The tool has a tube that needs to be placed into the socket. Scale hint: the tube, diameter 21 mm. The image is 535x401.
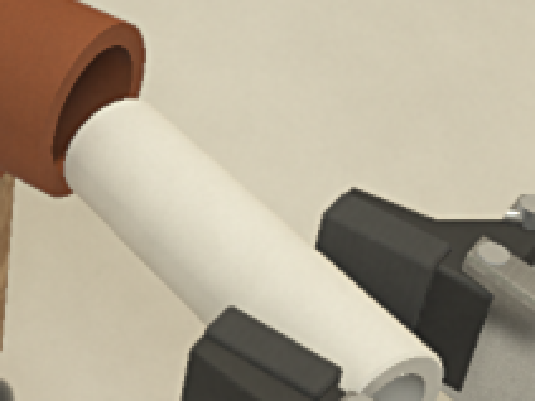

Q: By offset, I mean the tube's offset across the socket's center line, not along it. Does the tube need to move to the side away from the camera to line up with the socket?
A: No
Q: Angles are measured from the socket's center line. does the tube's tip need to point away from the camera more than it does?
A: no
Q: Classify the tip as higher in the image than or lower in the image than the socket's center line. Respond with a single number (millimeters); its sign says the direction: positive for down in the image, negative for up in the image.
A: 4.7
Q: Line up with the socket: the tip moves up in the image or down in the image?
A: up
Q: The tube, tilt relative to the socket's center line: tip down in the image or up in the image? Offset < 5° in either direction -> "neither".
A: up
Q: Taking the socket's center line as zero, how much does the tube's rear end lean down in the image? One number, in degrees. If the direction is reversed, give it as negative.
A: 13
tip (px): (113, 149)
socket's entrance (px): (93, 111)
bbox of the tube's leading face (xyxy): [64, 99, 161, 198]
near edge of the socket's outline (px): (66, 97)
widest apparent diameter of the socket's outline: 141 px
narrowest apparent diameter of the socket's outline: 58 px
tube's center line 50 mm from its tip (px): (293, 318)
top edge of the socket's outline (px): (124, 47)
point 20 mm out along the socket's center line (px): (189, 156)
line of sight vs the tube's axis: 50°
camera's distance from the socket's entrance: 28.2 cm
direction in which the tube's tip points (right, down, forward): [-0.46, -0.49, 0.74]
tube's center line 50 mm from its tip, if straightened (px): (369, 273)
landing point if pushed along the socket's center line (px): (89, 137)
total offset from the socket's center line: 5.9 mm
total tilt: 23°
